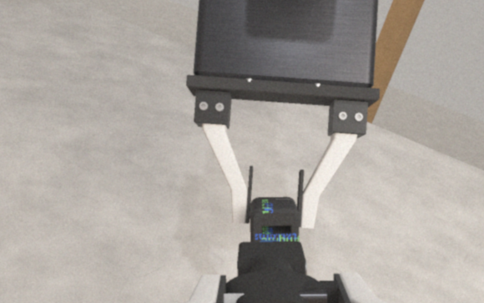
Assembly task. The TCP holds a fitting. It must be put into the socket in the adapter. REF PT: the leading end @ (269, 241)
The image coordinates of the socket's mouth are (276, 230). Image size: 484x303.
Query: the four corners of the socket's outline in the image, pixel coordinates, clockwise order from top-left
(261, 226), (290, 226), (290, 234), (262, 234)
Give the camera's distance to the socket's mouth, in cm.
20.8 cm
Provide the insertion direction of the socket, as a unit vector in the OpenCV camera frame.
[-0.01, -0.22, 0.98]
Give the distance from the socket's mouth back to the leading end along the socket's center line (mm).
24 mm
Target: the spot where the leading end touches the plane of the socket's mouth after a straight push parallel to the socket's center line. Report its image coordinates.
(267, 221)
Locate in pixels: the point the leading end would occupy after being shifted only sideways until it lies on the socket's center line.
(278, 251)
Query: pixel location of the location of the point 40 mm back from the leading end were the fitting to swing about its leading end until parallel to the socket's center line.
(272, 289)
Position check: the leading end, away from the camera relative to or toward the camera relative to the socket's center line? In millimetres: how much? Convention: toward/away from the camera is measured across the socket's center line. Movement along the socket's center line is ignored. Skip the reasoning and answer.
toward, 5 mm
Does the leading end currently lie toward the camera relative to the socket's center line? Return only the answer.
yes
